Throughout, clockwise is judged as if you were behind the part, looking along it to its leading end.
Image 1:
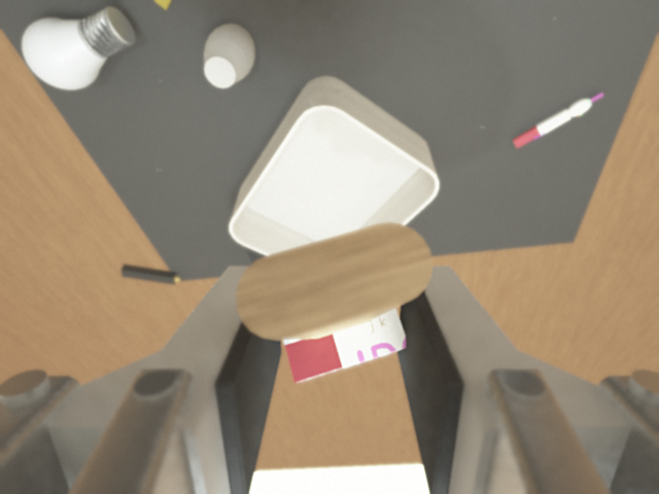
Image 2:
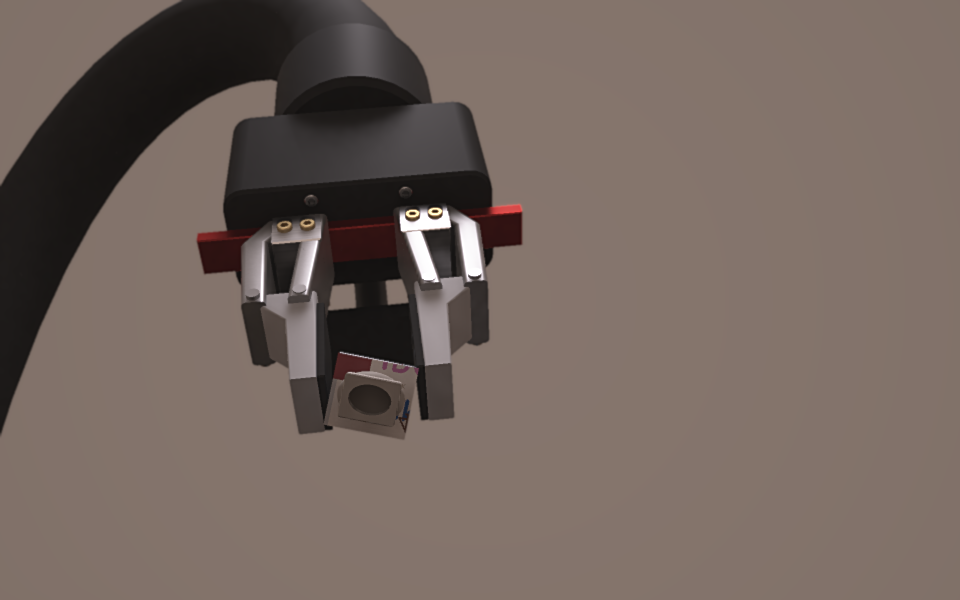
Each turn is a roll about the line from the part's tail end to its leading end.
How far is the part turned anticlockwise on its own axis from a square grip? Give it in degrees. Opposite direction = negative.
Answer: +17
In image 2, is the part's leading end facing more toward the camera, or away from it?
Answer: Toward
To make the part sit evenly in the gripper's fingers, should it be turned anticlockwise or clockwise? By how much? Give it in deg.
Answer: 17 degrees clockwise
